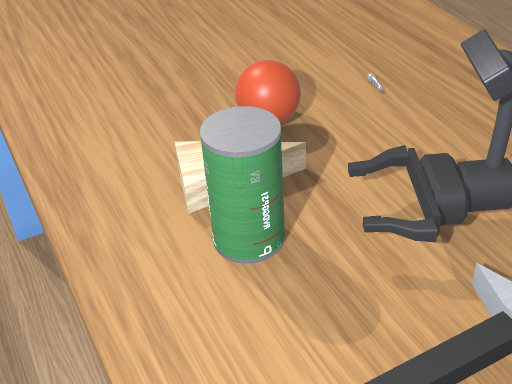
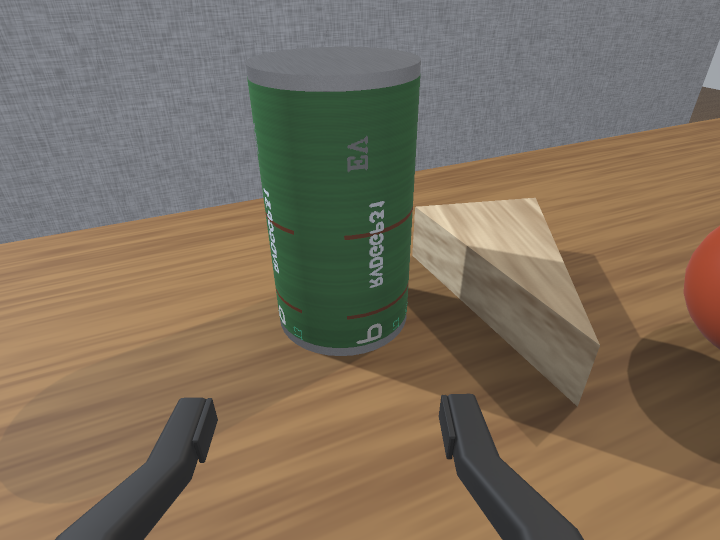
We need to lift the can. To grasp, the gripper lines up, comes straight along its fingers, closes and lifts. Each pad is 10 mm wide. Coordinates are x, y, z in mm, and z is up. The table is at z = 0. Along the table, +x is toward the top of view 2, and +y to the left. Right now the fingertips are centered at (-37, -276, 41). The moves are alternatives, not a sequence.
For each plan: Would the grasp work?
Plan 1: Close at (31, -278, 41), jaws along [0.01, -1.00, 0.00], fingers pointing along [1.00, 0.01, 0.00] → No.
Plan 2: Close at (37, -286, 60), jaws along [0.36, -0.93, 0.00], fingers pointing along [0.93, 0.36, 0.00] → No.
